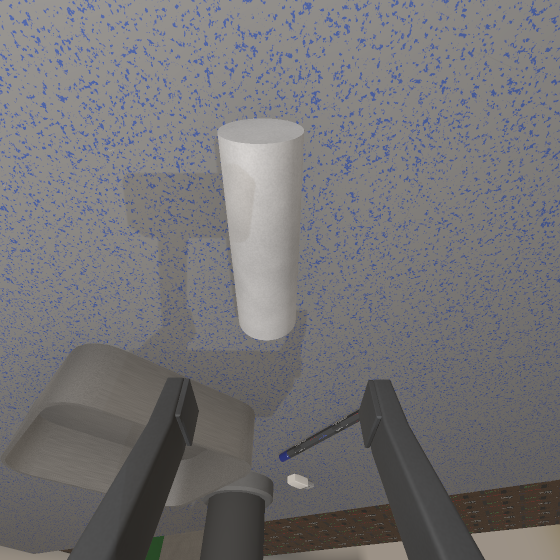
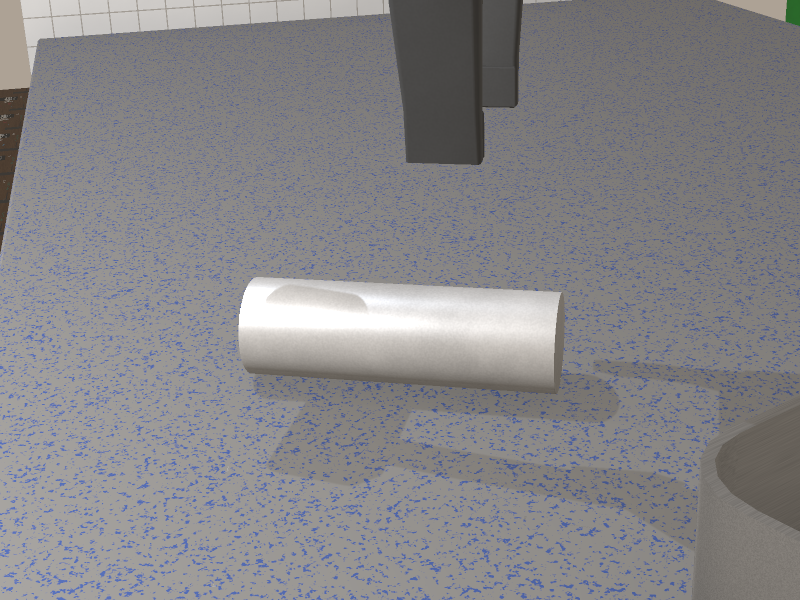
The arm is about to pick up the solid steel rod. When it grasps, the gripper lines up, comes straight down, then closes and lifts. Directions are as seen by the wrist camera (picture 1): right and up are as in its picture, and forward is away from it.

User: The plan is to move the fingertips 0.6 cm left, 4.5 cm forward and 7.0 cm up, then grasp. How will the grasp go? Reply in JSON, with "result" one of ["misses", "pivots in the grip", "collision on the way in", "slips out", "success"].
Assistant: {"result": "success"}
